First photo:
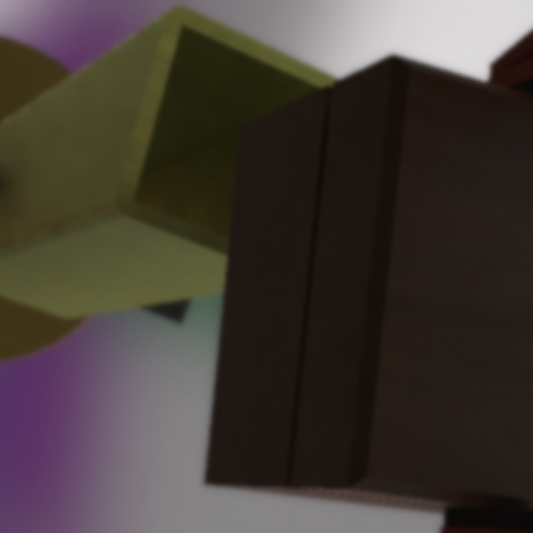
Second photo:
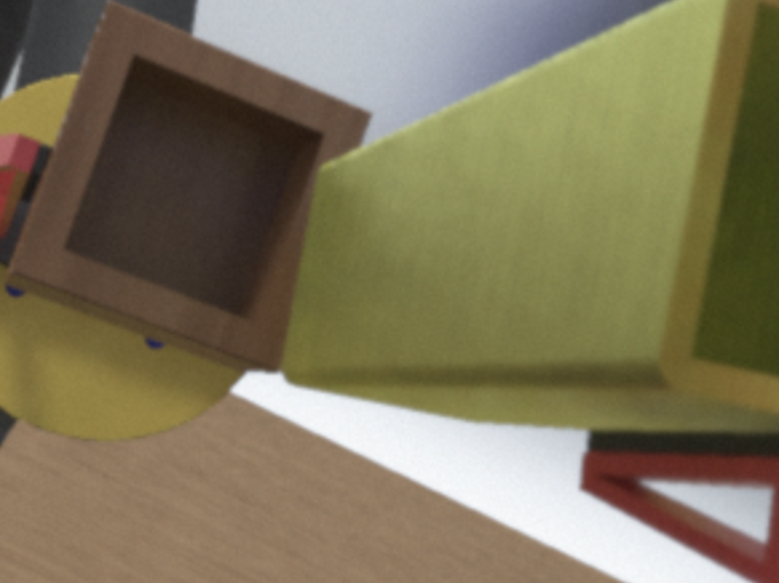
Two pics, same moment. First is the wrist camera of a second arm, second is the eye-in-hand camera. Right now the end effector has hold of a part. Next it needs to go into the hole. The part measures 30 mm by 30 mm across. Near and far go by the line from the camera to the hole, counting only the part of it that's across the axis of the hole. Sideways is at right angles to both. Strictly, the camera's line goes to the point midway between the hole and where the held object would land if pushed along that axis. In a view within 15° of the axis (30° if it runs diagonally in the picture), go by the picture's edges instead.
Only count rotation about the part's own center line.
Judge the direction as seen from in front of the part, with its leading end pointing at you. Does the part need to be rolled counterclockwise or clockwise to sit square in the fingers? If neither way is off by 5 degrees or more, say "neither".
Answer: neither
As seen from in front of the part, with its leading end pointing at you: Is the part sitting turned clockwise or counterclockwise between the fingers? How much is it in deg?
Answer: 2.7 degrees counterclockwise
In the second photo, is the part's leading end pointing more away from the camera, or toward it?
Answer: away
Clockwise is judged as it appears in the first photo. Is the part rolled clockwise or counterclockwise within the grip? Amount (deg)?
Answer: 2.7 degrees counterclockwise
